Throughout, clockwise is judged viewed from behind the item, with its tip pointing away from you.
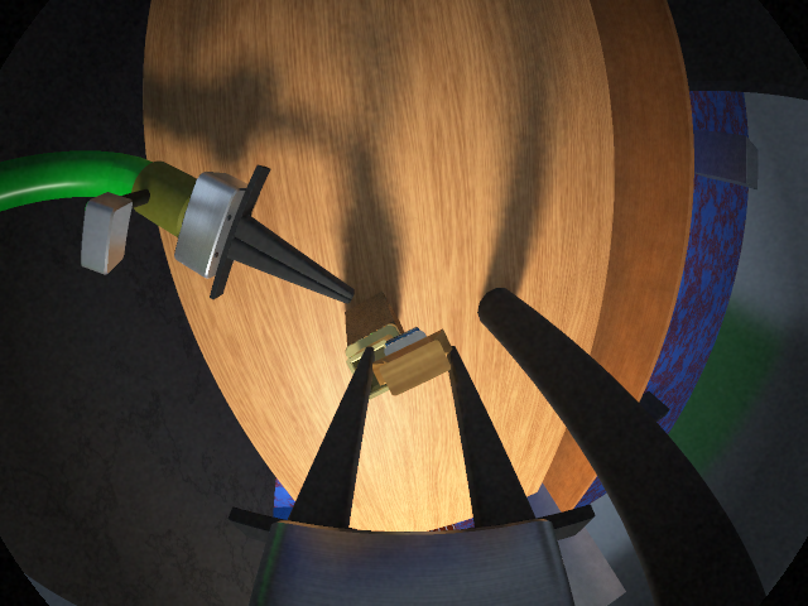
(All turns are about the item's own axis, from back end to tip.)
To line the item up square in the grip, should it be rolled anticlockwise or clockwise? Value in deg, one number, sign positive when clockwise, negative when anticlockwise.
+25
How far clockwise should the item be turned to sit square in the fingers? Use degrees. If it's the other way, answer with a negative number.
+25
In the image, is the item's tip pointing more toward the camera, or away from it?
away
